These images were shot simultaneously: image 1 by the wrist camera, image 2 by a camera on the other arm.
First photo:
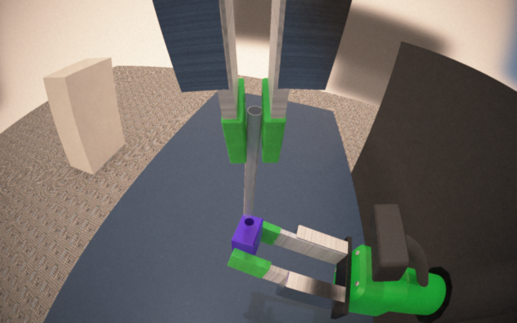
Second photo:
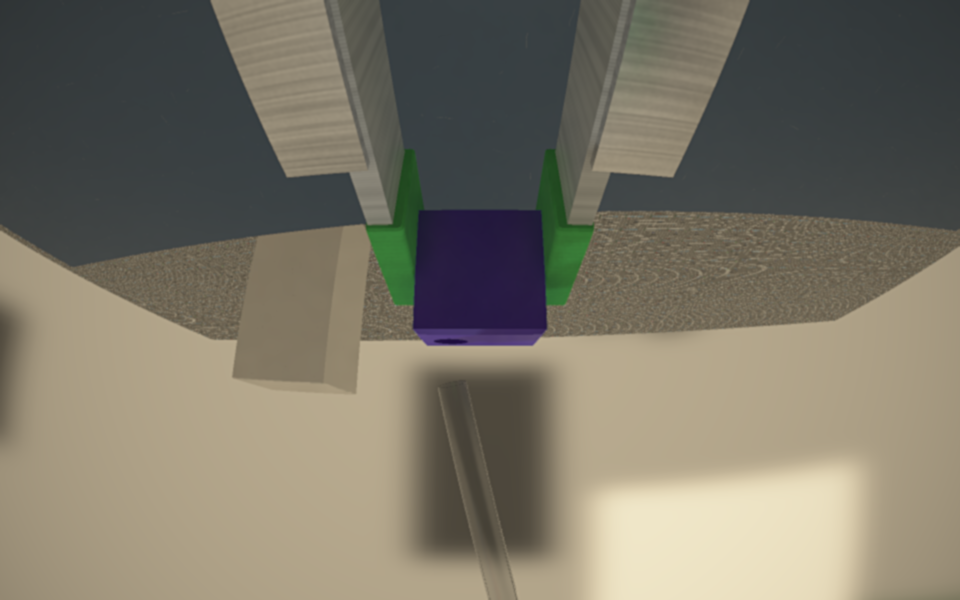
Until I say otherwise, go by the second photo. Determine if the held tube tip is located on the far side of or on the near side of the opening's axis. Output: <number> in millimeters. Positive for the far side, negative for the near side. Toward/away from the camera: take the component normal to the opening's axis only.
+1.3
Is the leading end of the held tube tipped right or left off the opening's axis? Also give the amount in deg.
Left, 13 degrees
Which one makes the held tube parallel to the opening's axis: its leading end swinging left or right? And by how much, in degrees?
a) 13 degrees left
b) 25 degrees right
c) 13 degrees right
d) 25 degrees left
c
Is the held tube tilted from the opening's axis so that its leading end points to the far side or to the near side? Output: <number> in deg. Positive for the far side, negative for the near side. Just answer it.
+6
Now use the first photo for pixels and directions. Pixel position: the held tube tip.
(248, 214)
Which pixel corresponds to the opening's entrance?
(249, 221)
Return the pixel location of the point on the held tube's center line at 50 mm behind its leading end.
(250, 180)
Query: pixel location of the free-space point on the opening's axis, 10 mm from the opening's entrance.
(249, 214)
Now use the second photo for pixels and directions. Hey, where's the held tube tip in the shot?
(452, 384)
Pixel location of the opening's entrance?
(450, 341)
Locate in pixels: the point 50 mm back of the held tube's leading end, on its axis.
(497, 575)
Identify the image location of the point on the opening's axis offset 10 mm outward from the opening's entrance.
(450, 381)
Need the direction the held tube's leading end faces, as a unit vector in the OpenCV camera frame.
[-0.22, -0.91, 0.34]
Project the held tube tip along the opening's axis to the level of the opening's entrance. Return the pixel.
(452, 342)
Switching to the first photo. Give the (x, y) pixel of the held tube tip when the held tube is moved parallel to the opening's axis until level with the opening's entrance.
(247, 221)
